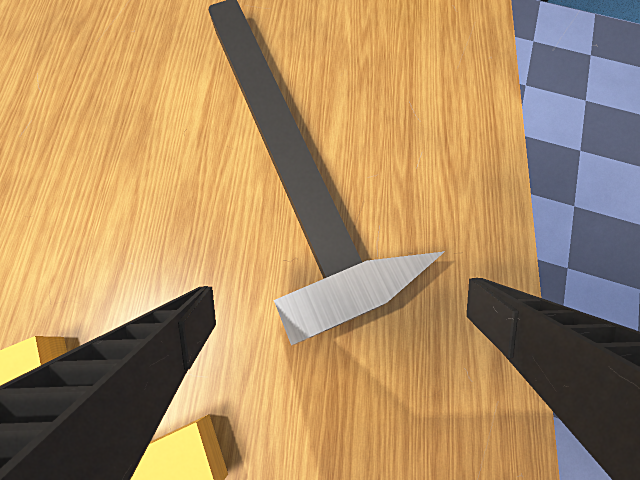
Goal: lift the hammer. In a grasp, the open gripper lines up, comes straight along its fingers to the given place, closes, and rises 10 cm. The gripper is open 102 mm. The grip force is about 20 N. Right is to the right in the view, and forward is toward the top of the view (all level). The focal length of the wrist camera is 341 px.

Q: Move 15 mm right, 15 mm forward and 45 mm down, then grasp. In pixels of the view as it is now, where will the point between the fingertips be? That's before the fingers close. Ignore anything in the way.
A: (363, 284)

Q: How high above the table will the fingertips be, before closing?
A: 8 mm

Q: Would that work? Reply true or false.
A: true
